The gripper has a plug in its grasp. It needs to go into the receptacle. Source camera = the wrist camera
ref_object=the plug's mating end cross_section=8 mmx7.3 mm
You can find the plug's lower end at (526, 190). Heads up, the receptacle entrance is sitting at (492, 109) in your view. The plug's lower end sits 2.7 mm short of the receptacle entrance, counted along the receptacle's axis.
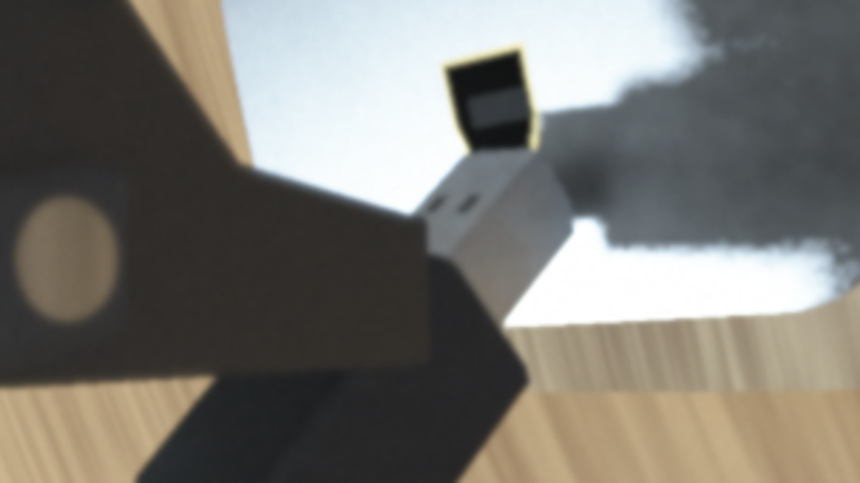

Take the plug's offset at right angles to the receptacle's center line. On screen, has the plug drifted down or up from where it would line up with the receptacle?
Down

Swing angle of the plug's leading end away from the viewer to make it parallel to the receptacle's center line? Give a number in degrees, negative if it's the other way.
8

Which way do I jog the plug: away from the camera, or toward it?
away

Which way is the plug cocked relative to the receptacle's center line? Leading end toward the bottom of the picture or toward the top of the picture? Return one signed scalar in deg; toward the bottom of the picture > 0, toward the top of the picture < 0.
-25

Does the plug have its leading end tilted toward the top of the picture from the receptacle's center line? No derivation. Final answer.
Yes

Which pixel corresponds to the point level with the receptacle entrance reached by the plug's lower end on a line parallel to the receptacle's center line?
(552, 181)
